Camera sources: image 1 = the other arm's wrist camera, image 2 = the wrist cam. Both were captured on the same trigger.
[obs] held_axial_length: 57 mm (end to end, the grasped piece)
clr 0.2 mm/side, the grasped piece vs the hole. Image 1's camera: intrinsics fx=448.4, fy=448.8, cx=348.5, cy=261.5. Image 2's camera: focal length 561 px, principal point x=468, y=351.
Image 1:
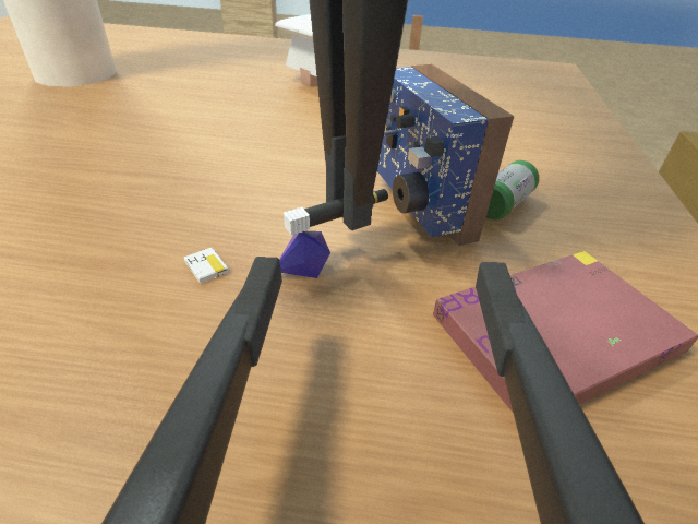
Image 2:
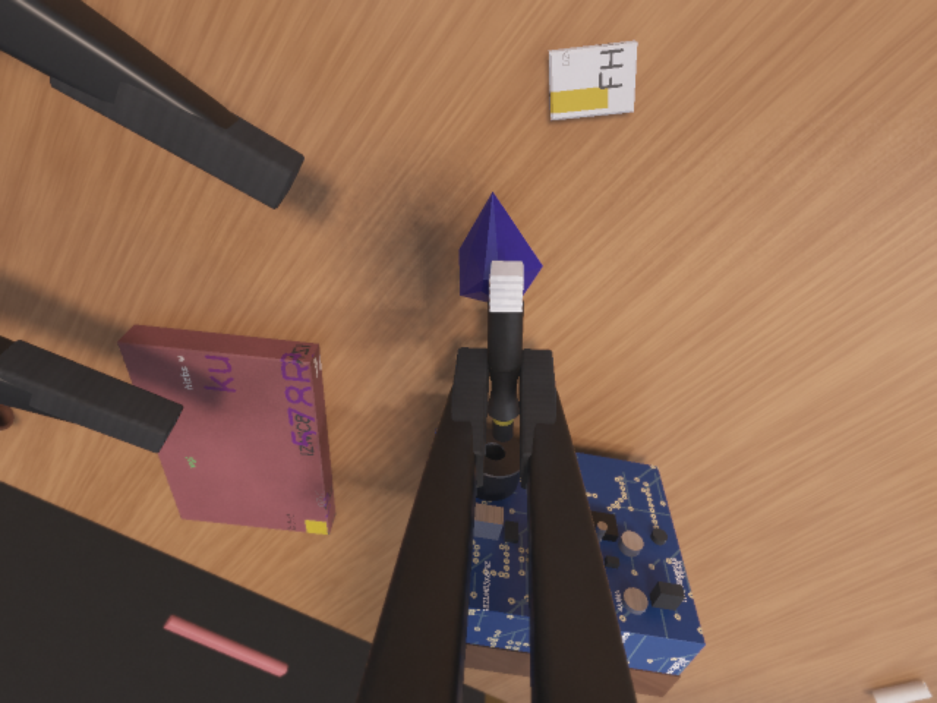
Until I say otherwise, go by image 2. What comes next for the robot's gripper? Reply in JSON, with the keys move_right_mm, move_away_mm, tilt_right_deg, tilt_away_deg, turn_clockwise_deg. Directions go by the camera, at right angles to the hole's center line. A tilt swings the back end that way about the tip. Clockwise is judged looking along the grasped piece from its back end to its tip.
{"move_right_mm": -1.2, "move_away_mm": 0.6, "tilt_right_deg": 11, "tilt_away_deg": 1, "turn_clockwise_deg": 0}
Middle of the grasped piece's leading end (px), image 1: x=385, y=194
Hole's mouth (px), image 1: x=400, y=194
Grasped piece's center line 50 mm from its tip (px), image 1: x=301, y=219
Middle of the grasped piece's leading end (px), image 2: x=502, y=435
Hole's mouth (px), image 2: x=494, y=451
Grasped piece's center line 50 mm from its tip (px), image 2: x=506, y=294
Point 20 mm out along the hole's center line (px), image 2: x=507, y=405
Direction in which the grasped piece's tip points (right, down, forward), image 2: [0.02, 0.81, 0.58]
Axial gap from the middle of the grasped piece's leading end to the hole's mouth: 9 mm
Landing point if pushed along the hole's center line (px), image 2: x=497, y=453
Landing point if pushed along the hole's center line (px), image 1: x=399, y=192

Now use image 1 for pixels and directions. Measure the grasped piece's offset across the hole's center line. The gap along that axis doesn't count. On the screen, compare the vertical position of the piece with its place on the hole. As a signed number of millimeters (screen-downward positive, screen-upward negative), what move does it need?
+1 mm
